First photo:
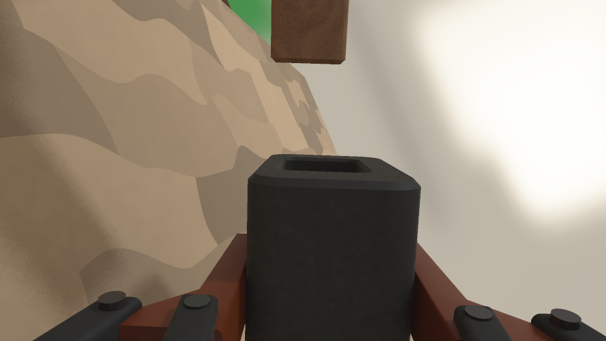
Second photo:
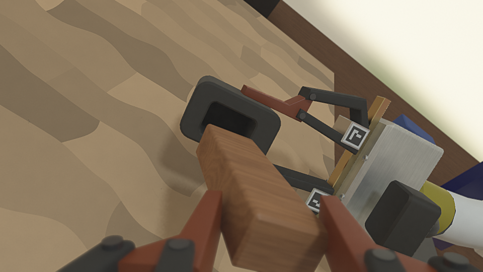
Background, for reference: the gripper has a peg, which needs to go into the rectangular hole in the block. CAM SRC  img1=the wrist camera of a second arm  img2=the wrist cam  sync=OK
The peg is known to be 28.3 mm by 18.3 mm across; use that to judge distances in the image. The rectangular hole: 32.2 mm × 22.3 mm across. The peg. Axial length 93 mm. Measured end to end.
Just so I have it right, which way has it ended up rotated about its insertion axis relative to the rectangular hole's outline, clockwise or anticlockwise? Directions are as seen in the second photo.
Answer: Anticlockwise

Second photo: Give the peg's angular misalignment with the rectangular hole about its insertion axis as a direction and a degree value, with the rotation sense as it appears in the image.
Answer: anticlockwise 2.3 deg

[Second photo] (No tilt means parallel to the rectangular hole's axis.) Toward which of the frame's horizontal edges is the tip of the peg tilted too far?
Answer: Toward the top edge

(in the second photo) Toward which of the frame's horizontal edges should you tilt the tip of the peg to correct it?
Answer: Toward the bottom edge

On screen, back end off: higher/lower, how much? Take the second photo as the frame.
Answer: Lower, 4.2°

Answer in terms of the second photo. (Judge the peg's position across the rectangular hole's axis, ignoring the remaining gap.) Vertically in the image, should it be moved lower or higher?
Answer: Higher

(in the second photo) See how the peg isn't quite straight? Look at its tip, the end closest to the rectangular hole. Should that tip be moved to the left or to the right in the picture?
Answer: Right

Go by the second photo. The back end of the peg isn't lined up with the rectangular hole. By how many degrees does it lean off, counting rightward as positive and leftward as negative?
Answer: +8.7°

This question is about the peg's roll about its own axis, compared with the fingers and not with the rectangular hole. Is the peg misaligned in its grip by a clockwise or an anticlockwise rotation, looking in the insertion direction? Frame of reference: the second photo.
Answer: Clockwise

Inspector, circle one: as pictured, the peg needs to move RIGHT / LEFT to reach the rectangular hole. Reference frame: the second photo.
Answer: Right

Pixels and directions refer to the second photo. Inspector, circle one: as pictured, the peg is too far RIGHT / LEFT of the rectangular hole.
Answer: Left
